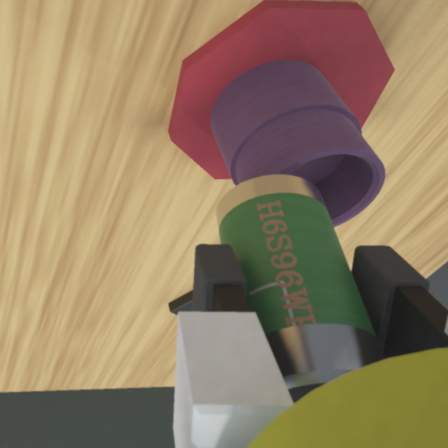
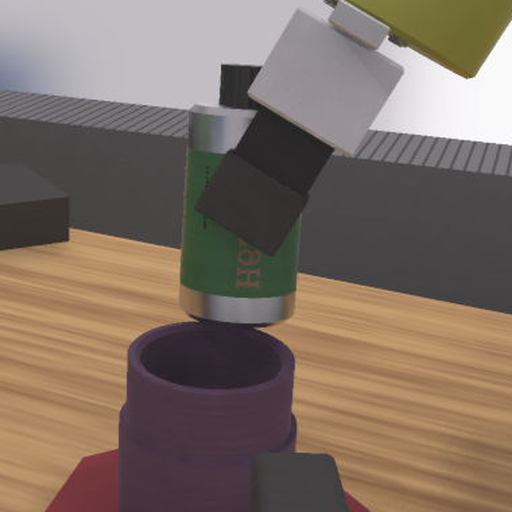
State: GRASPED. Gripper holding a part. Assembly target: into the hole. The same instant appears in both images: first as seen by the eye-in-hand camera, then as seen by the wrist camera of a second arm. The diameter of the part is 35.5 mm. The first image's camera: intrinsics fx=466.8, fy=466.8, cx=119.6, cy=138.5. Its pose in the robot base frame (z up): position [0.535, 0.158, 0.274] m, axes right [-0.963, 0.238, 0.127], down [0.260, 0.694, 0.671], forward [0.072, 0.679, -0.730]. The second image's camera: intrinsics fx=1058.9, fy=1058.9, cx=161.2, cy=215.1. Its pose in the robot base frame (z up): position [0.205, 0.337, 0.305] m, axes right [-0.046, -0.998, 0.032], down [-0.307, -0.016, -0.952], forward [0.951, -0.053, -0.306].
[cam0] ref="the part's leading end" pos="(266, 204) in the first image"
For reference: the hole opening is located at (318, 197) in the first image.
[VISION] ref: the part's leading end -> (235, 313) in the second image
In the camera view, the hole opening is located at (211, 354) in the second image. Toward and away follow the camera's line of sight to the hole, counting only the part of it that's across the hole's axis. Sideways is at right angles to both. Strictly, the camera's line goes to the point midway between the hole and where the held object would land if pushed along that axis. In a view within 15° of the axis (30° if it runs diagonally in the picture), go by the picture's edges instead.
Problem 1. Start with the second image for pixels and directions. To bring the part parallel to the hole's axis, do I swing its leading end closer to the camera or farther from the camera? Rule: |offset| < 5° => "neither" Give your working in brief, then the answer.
If it were straight, the part would be seen about 67° from end-on
It's seen about 75° from end-on
Its tail end leans 75 - 67 = 8° farther from the camera, so its leading end points closer to the camera
Final answer: Farther

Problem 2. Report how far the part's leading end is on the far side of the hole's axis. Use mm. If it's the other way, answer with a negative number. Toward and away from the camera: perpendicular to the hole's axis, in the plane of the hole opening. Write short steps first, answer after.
The second image: leading end at (235, 313), hole at (211, 354)
The first image: leading end at (266, 204), hole at (318, 197)
Let g be the gap along the axis, d the offset away from the second image's camera, and s the offset to the right in the second image
s ≈ 6.7 mm
In the second image it looks 12.7 mm out along the axis: 0.91 g + 0.42 d - 0.01 s = 12.7
In the first image it looks -16.1 mm across the axis (right is positive): -0.9 d + 0.45 s = -16.1
Solving: g = 4.2 mm, d = 21.2 mm
Final answer: 21.2

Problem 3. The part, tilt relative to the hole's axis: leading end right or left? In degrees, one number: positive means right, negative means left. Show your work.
Leading end at (235, 313)
50 mm back along its center line: (246, 151)
If it were straight, that would be at (245, 155)
The difference has a component of 1.0 px right
At about 3.4 px/mm, that's 1.0 / 3.4 = 0.3 mm
Its tail end leans asin(0.3 / 50) = 0° that way
Final answer: 0
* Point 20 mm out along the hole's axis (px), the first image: (344, 243)
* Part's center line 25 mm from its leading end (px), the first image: (284, 268)
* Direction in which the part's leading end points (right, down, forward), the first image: [0.01, -0.68, 0.73]
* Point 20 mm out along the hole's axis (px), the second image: (214, 289)
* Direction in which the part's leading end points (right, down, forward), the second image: [-0.05, 0.98, 0.17]
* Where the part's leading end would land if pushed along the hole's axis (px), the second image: (235, 325)
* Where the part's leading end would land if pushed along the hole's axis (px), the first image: (262, 195)

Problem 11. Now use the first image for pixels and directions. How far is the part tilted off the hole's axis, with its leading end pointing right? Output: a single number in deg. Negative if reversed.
7
